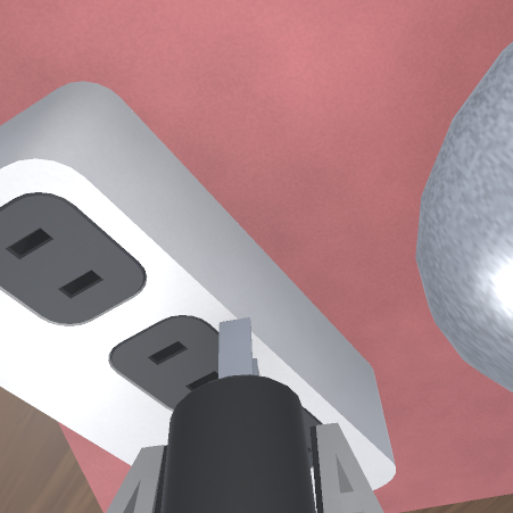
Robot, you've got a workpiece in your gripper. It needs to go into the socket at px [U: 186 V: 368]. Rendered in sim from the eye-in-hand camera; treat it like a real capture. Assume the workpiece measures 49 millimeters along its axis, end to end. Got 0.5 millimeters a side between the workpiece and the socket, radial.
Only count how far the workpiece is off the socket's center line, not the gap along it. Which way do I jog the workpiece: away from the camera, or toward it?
away

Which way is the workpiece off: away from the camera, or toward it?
toward

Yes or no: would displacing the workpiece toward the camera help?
No

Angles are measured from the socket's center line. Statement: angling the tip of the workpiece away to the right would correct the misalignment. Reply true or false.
true

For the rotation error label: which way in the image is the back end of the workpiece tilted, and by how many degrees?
Right, 1.6°

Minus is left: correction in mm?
-10.7 mm

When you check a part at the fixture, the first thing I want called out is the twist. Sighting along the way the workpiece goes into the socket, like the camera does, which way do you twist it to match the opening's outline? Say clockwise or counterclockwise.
counterclockwise
